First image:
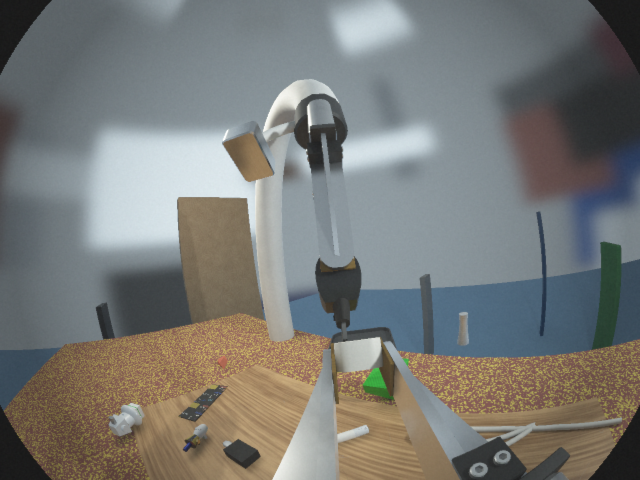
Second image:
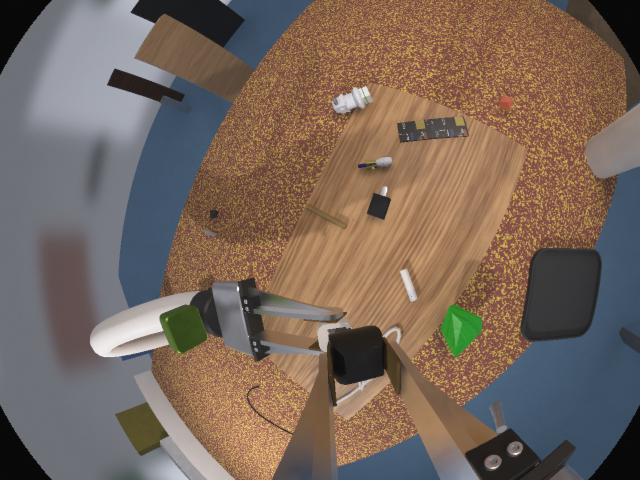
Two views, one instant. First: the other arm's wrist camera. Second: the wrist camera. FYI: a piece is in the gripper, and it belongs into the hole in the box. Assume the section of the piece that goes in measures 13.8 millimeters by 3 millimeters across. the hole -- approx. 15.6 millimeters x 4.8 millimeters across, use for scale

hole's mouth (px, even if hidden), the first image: (345, 342)
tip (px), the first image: (345, 340)
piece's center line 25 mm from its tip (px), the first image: (341, 305)
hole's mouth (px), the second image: (337, 330)
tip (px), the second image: (343, 330)
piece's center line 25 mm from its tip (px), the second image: (350, 343)
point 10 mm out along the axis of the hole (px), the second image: (338, 335)
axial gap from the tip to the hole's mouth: 1.5 mm
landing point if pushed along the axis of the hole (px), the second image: (342, 330)
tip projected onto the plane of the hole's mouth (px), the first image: (345, 343)
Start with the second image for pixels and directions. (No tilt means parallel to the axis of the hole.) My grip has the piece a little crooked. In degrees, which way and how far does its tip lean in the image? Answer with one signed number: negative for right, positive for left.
7.3°
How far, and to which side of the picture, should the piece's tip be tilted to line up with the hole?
7.3° to the right
